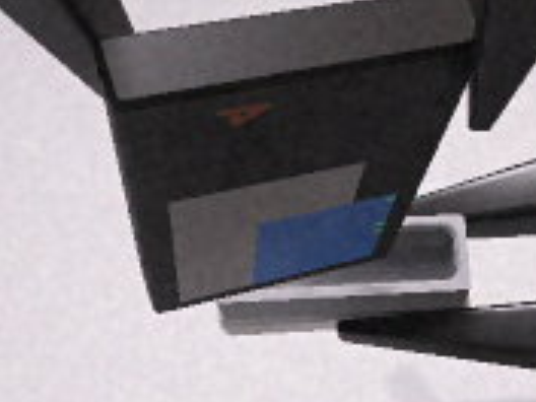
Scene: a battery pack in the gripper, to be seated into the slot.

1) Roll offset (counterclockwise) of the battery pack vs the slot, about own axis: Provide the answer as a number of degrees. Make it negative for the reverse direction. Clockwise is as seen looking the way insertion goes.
15.1
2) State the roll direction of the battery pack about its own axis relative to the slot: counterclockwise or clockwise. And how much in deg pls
counterclockwise, 15.1°
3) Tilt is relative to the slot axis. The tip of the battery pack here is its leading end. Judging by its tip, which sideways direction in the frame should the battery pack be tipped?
Right
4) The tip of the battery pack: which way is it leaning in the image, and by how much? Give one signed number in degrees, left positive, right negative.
9.2°
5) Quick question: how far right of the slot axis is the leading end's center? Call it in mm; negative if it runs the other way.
-17
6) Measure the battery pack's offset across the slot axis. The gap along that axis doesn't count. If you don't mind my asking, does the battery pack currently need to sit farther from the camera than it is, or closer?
farther
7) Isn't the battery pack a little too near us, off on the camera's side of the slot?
Yes
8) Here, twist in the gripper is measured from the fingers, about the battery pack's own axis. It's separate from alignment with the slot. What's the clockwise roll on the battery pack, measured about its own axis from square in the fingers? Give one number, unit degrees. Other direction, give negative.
-21.2
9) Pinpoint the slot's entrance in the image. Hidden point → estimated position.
[342, 257]
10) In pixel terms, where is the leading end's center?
[269, 263]
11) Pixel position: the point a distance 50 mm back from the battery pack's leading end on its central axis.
[286, 150]
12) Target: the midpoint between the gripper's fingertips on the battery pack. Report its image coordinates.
[311, 105]
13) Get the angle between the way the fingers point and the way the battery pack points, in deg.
12.3°
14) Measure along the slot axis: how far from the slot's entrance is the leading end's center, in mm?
18 mm
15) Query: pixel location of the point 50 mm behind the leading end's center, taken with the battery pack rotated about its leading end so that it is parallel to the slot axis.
[238, 152]
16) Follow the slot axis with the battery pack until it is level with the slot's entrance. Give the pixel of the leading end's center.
[277, 291]
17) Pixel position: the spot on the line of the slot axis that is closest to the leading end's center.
[340, 227]
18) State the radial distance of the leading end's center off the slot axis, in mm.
18 mm
